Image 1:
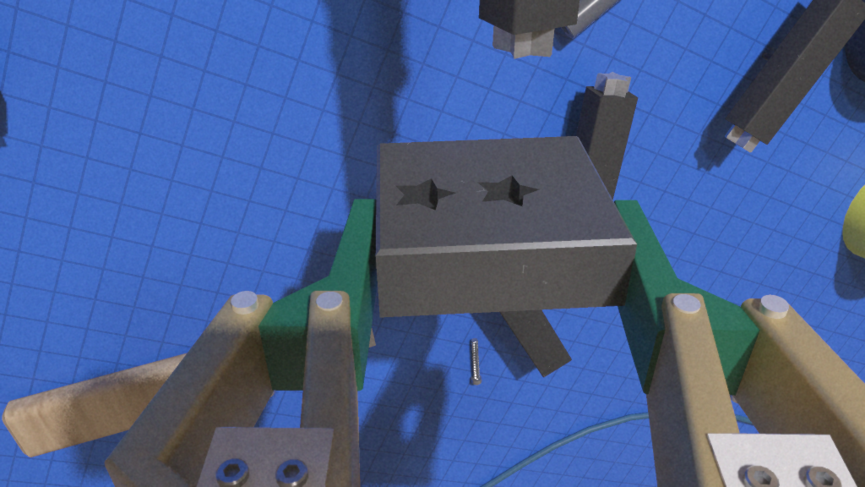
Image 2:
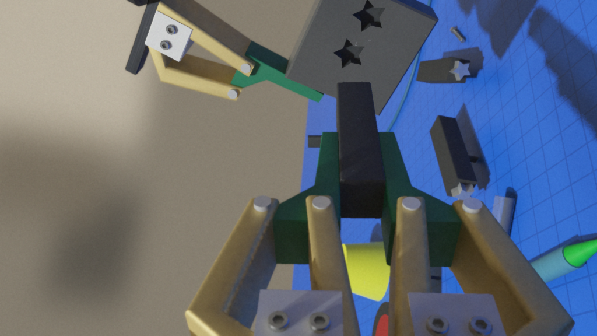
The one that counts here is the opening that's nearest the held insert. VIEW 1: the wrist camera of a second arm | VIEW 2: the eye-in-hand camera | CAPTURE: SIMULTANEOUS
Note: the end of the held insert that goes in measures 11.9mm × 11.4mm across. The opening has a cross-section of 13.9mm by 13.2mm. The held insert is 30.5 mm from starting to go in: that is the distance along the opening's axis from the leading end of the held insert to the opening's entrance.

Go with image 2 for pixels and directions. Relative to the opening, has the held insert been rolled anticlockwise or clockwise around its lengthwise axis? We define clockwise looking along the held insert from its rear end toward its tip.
Anticlockwise
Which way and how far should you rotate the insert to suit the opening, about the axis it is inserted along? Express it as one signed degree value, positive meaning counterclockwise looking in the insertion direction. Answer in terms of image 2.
-25.0°
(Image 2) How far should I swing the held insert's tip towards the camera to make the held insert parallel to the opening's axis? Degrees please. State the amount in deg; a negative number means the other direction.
-1.0
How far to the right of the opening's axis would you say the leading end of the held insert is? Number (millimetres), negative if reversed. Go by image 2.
-0.5
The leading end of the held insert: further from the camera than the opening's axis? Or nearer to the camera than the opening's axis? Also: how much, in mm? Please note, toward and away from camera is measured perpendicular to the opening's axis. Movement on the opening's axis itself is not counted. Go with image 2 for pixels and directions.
Further, 2.3 mm
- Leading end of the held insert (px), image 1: (524, 49)
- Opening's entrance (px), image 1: (506, 190)
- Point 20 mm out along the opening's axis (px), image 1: (511, 103)
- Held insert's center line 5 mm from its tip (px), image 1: (526, 23)
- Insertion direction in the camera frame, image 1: [0.01, 0.83, 0.55]
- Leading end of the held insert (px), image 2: (352, 92)
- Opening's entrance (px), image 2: (349, 54)
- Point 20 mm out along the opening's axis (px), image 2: (351, 74)
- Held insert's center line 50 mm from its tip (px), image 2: (359, 173)
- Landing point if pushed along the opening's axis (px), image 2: (349, 59)
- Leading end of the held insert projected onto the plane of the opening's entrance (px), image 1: (516, 188)
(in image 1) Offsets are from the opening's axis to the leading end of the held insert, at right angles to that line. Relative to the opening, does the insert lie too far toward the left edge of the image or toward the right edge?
It lies too far toward the right edge.
